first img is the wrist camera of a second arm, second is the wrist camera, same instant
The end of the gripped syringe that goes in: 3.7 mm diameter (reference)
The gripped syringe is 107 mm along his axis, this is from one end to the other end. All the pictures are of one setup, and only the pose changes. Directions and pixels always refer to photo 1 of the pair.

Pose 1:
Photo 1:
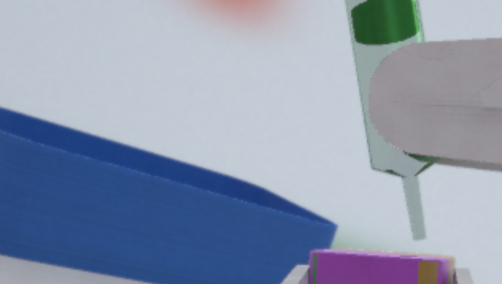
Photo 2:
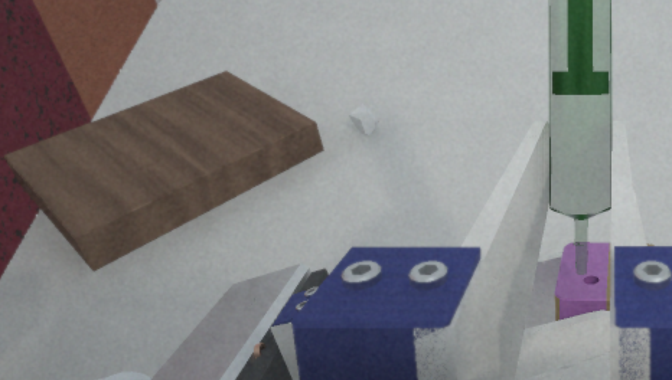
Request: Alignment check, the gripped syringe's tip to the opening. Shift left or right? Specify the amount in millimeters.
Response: Left, 2.6 mm

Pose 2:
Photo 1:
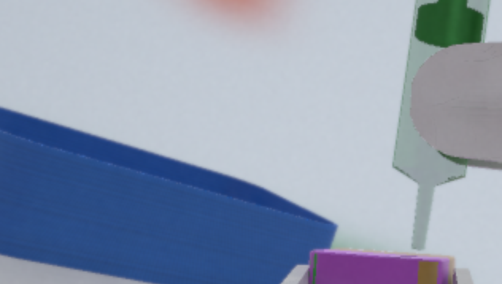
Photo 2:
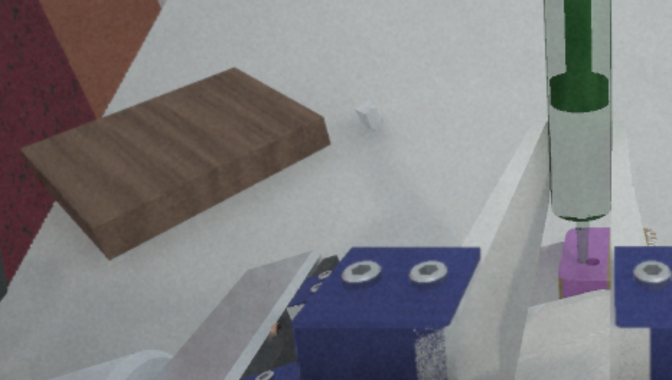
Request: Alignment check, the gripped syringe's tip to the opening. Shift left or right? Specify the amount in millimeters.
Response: Left, 2.2 mm

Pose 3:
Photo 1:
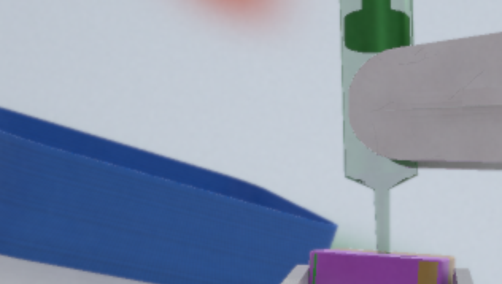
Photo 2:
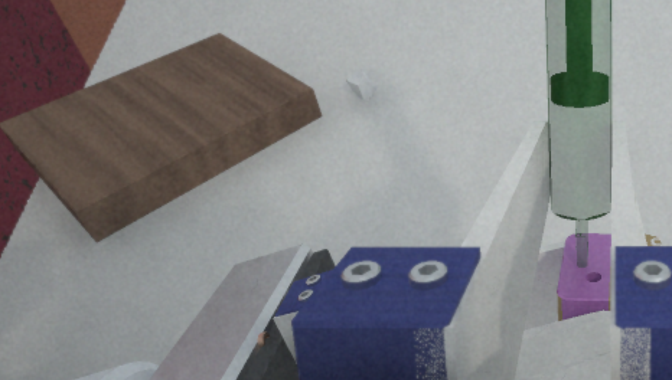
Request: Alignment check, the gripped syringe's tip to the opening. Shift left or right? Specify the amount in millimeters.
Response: Right, 5.5 mm

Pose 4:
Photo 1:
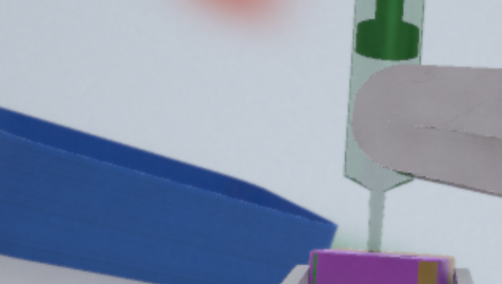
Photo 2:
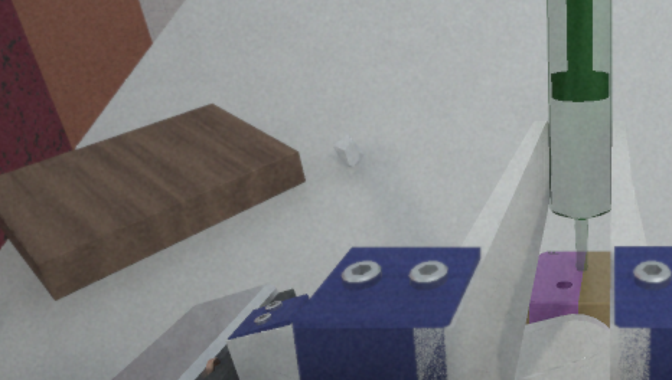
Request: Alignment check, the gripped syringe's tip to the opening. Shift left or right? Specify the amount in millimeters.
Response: Right, 8.0 mm

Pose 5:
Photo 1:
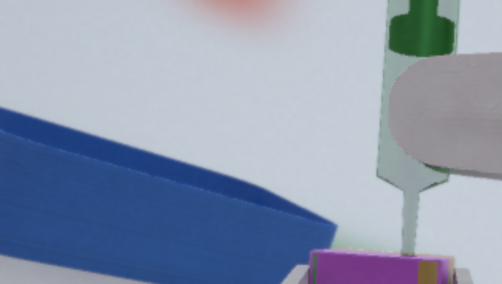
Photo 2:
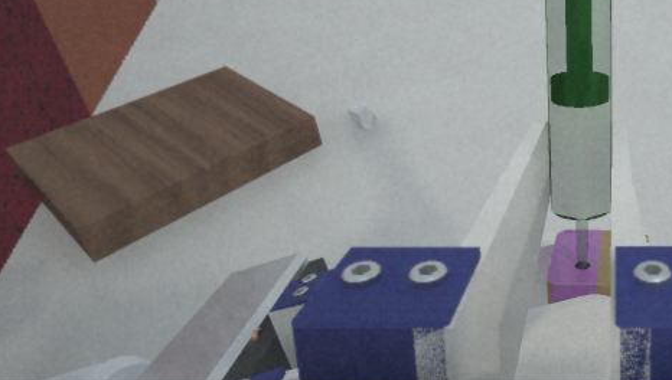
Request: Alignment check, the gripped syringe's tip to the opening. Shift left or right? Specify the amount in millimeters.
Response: 0.0 mm

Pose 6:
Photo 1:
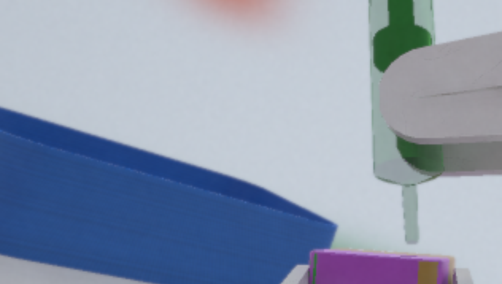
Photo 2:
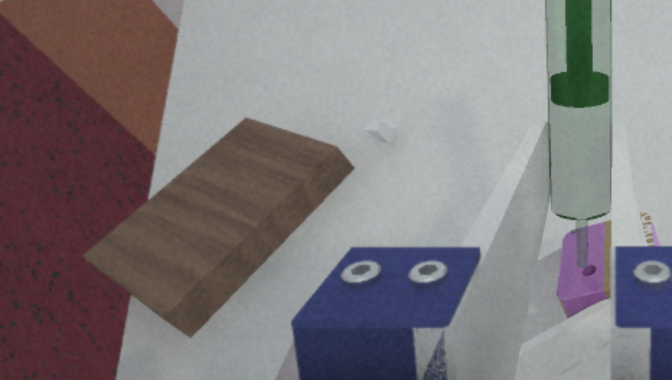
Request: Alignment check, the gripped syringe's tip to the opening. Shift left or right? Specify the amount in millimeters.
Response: Left, 0.8 mm
